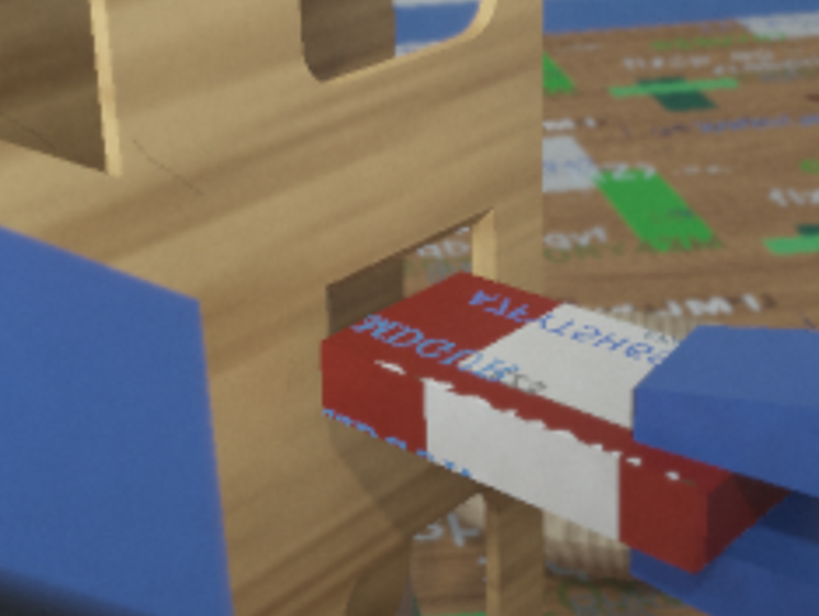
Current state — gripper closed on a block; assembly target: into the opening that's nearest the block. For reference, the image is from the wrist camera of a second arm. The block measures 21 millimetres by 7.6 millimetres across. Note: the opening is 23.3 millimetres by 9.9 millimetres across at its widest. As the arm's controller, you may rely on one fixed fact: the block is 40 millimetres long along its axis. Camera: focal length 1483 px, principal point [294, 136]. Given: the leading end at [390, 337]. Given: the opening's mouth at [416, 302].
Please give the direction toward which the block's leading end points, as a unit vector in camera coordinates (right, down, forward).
[-0.71, -0.18, 0.68]
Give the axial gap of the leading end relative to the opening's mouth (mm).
3 mm
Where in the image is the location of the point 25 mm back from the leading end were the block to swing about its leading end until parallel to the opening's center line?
[605, 417]
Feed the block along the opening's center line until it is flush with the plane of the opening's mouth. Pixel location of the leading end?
[369, 330]
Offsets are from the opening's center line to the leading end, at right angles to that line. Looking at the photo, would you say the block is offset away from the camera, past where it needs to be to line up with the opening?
No
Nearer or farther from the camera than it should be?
nearer
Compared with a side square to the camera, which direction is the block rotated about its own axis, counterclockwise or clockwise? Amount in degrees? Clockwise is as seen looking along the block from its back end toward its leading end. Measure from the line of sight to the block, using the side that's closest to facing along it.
counterclockwise, 33°
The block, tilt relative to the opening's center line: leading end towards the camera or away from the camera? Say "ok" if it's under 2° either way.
ok
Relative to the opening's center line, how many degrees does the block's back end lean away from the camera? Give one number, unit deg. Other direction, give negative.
0
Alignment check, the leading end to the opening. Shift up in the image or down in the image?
up
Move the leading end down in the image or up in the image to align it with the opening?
up
